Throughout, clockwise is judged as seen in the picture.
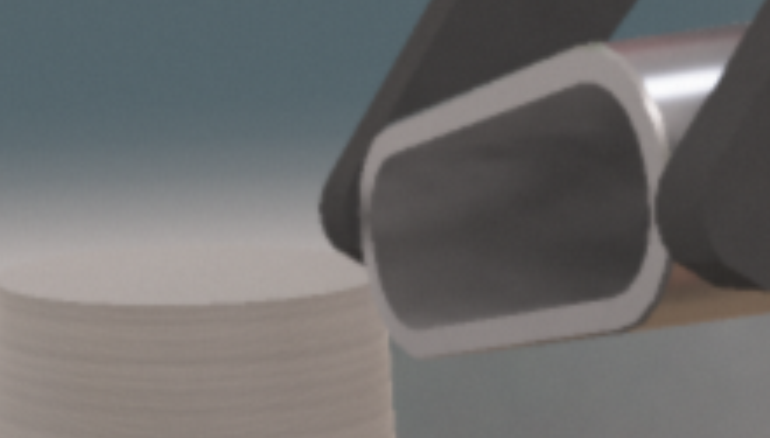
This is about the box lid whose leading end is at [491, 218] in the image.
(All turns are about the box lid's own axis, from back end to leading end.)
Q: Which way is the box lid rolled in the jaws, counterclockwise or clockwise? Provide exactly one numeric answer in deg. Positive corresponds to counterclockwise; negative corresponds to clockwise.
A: 7
